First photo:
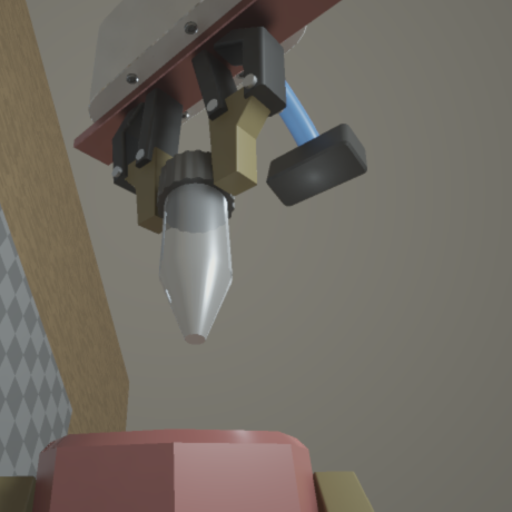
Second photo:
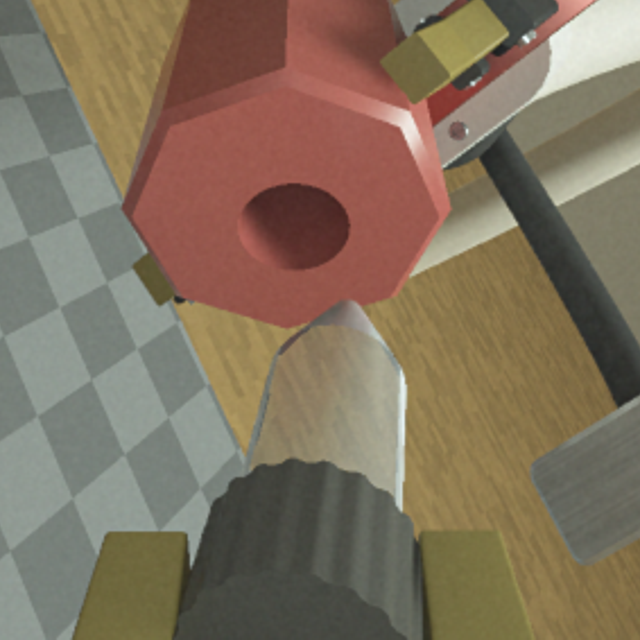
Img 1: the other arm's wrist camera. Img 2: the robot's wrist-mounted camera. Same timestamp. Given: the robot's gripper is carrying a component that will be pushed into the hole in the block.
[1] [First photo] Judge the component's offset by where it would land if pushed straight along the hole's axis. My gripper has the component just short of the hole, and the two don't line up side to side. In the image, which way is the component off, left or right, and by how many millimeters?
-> Right, 6.7 mm

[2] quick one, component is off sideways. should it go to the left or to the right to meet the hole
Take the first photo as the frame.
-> to the left
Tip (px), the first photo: (195, 339)
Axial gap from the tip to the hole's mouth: 21.1 mm
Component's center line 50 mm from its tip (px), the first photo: (195, 202)

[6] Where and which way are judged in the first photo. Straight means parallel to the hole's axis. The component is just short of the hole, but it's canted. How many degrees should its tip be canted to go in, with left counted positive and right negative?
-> -3.0°
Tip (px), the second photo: (347, 312)
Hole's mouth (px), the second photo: (294, 228)
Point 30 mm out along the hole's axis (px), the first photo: (168, 312)
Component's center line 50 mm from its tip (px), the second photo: (309, 569)
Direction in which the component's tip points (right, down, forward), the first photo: [-0.05, 0.67, -0.74]
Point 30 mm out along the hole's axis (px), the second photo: (292, 355)
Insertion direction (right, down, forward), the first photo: [0.01, 0.83, -0.56]
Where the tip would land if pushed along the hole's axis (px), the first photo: (199, 436)
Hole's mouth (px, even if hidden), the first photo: (170, 439)
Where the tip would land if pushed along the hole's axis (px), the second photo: (342, 228)

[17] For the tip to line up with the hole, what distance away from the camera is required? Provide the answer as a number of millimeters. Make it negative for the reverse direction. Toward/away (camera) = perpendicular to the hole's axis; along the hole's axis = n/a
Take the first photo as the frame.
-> 6.4

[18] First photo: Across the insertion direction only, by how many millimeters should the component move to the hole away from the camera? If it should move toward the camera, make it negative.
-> +6.4 mm

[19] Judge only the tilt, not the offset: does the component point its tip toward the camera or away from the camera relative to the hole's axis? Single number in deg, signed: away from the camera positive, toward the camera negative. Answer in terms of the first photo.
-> -14.5

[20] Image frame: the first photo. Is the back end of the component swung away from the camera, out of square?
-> Yes
